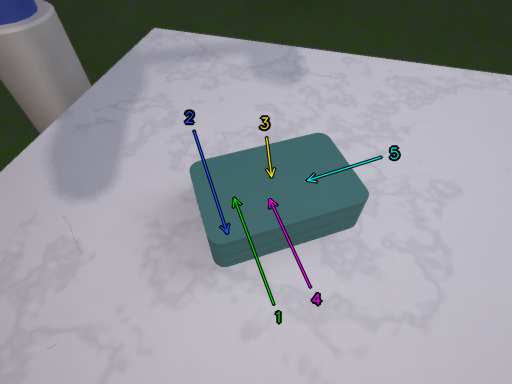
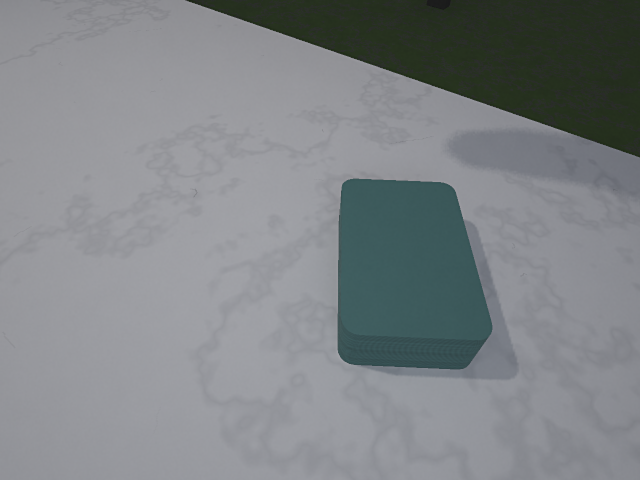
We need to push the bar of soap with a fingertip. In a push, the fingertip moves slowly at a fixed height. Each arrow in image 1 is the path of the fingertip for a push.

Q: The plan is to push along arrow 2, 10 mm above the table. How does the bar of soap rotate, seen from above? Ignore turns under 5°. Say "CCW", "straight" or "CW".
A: CCW
